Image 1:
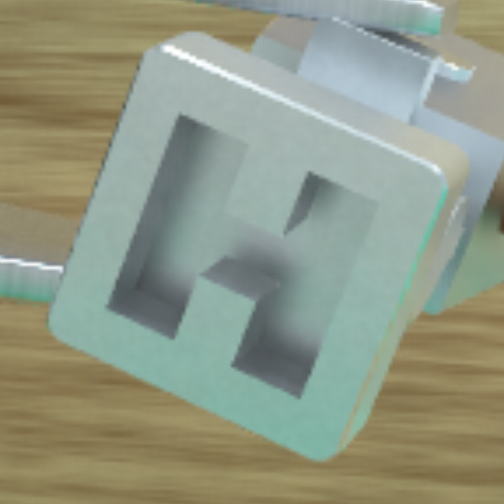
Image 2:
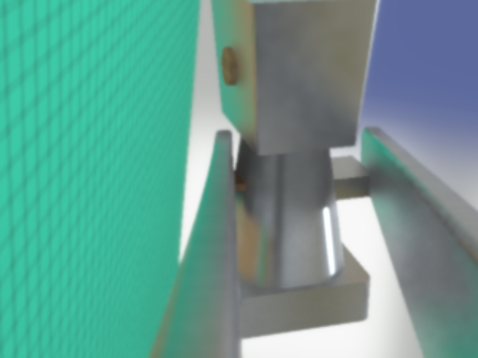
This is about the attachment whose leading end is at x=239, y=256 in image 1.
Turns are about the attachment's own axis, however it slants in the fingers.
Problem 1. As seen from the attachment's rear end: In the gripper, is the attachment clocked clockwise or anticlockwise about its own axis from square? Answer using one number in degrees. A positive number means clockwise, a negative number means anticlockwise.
-14
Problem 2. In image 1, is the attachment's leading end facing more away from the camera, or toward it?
Toward
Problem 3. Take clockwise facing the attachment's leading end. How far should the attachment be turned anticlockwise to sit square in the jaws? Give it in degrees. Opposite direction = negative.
14
